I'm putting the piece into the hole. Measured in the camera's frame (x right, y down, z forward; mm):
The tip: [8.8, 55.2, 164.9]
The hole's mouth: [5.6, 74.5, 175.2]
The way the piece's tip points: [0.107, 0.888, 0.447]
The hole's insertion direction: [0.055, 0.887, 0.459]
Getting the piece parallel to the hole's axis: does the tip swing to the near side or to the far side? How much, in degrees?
1 deg to the far side
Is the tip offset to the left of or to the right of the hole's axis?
Right
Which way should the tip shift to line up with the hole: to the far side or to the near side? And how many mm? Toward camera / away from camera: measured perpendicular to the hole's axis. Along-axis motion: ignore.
0.3 mm to the far side
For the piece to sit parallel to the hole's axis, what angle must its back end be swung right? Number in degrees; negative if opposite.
3
